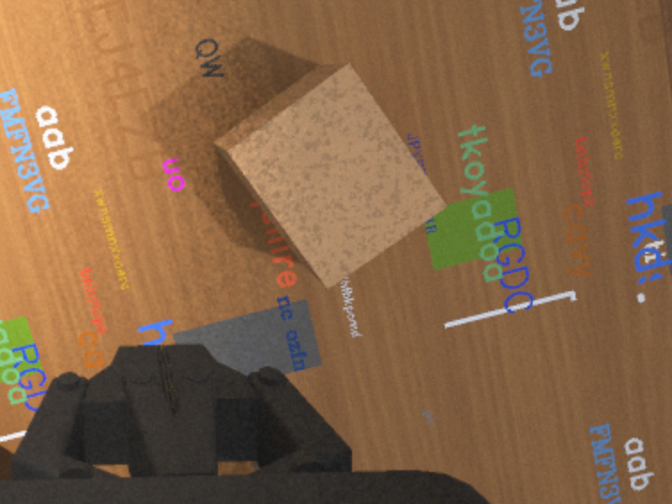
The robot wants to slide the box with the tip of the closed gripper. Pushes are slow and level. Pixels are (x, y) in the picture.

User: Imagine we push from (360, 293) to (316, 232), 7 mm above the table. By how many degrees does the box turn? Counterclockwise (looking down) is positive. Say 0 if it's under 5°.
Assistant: -29
